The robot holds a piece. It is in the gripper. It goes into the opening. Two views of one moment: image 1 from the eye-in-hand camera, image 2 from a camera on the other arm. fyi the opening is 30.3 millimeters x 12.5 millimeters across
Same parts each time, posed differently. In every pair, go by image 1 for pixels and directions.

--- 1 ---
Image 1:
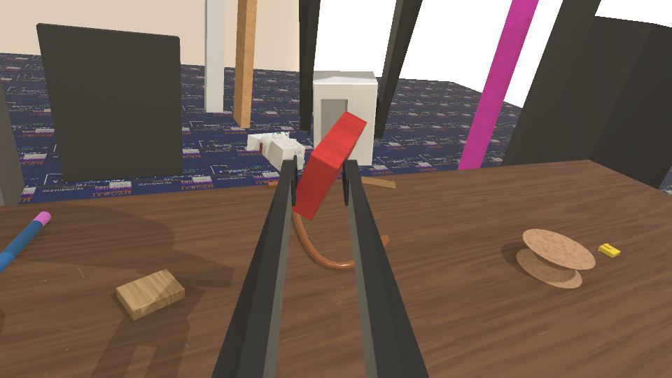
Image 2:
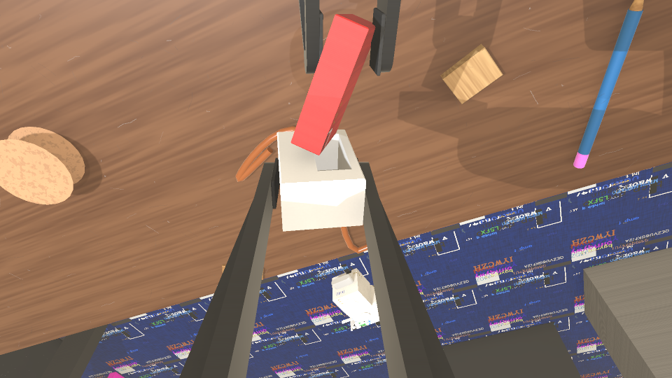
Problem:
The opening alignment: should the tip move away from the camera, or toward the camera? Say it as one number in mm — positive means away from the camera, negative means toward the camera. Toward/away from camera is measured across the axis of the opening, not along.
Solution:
-5.0
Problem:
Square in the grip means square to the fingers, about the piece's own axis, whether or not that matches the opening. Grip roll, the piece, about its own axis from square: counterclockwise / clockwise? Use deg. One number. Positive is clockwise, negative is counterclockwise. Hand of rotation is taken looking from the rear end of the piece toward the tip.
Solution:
22
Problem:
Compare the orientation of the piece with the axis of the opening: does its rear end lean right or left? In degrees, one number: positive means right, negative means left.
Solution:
-20
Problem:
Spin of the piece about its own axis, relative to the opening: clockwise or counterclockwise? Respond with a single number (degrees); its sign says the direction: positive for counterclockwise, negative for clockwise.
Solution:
-22
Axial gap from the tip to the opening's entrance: 3.7 mm

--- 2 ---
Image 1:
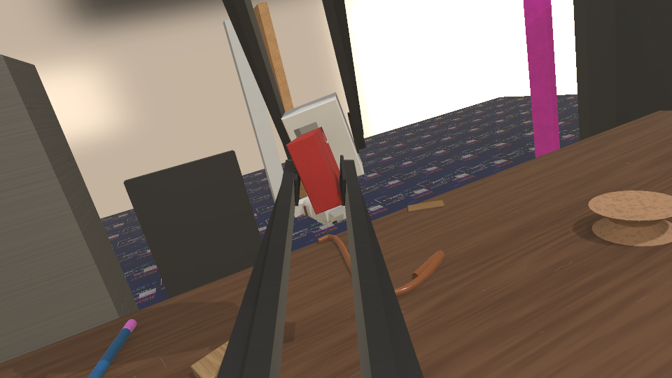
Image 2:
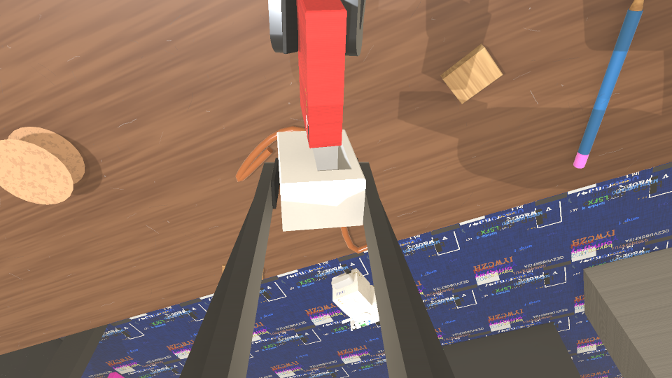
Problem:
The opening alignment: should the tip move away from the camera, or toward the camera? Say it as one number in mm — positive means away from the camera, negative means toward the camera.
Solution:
0.9
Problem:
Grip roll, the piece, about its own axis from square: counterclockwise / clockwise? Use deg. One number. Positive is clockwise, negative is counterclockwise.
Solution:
-22
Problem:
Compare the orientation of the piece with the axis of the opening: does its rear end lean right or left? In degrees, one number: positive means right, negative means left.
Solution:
-3
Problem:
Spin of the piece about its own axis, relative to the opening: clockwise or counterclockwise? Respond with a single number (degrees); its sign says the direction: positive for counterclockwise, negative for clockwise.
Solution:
2
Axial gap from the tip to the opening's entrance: 10.8 mm

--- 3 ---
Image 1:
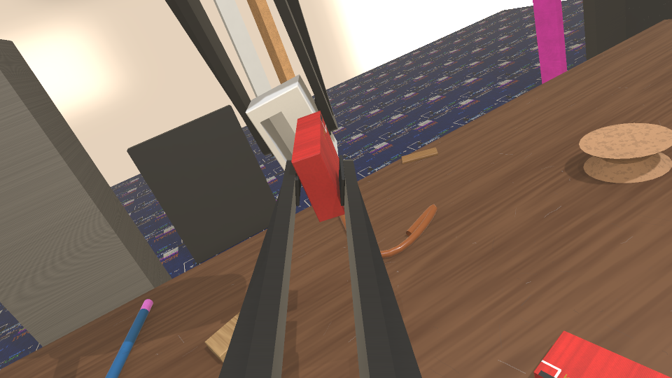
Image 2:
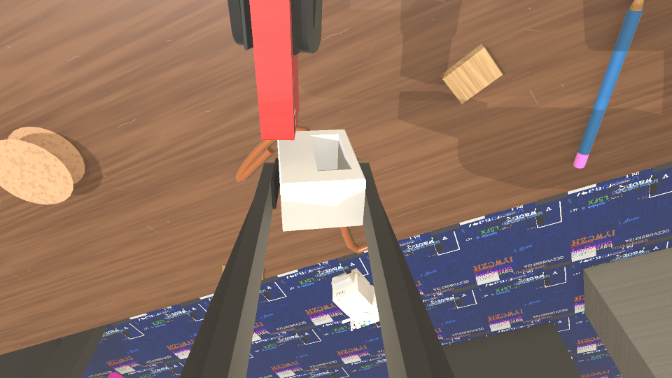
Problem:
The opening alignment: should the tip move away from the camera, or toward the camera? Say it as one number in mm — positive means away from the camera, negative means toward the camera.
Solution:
6.8
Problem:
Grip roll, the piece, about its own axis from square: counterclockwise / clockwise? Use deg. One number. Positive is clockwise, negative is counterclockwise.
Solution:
-21
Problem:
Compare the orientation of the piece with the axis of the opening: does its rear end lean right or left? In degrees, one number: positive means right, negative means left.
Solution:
0
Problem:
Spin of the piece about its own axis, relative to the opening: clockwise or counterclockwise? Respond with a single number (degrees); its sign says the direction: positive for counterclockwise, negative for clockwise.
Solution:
-7
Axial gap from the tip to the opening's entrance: 10.6 mm
